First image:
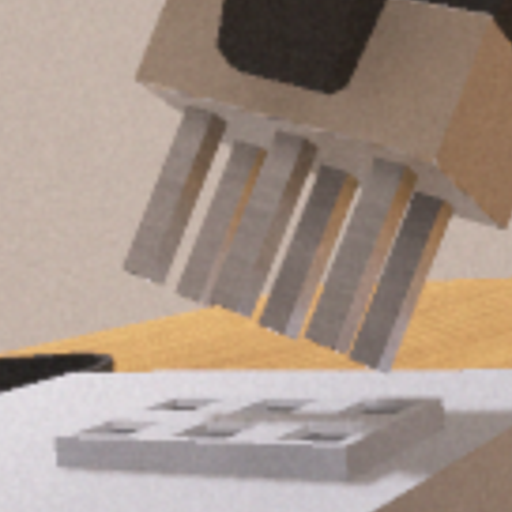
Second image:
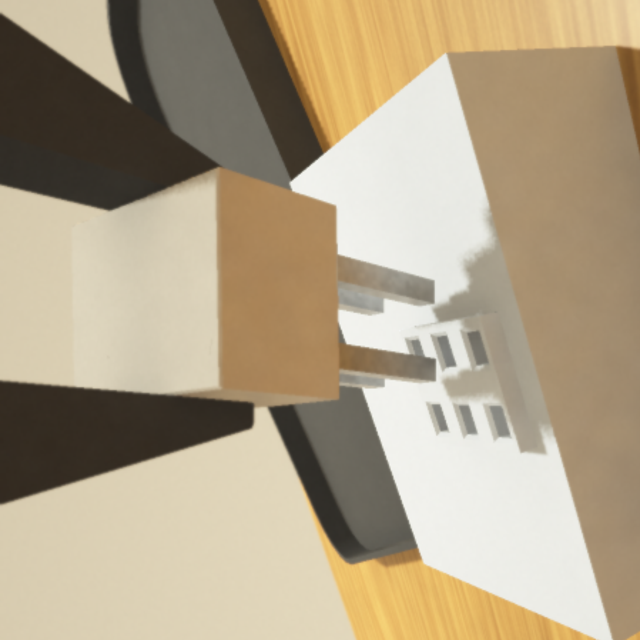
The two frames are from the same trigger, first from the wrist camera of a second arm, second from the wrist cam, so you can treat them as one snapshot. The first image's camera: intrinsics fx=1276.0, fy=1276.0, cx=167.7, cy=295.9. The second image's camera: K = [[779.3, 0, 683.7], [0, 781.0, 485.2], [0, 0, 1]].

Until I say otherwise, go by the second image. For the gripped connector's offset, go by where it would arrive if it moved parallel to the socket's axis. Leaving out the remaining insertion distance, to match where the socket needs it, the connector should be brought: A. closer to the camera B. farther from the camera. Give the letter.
A
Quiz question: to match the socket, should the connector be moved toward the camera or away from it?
Toward it
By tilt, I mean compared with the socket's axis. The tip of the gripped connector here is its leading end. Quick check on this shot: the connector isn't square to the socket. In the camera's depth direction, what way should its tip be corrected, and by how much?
Toward the camera, 21.7°
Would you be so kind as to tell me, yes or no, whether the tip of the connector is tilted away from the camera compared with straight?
Yes
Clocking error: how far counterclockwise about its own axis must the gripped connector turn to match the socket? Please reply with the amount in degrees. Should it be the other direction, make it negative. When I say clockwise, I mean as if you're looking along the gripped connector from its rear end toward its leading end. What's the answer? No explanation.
-1.9
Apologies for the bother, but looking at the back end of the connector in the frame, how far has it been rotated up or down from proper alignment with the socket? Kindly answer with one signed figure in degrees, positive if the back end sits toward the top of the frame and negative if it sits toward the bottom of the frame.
+19.3°
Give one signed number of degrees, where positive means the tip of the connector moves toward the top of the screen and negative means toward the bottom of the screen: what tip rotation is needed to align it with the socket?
19.3
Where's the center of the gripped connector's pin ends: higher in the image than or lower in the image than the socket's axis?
Higher
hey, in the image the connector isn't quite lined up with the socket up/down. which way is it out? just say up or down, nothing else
up
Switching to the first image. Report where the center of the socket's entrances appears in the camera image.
(246, 417)
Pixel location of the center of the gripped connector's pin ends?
(254, 321)
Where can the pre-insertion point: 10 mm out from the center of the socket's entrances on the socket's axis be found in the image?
(236, 321)
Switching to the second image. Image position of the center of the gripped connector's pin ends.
(377, 340)
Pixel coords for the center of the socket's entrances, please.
(455, 387)
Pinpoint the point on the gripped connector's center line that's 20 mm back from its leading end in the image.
(256, 319)
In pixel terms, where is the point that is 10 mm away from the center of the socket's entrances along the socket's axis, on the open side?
(399, 405)
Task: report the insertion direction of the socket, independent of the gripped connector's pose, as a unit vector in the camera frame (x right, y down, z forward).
[0.74, -0.36, 0.57]
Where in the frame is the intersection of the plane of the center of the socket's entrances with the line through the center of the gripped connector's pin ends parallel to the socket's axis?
(425, 327)
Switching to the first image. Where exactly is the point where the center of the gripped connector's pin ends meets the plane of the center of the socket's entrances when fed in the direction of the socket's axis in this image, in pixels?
(261, 397)
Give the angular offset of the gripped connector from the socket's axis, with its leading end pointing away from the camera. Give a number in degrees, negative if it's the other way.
-8.2
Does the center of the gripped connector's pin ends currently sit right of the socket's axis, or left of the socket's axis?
Right
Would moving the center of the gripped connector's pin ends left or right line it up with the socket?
Left
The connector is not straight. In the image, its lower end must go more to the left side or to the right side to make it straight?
right
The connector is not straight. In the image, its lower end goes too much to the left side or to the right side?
left
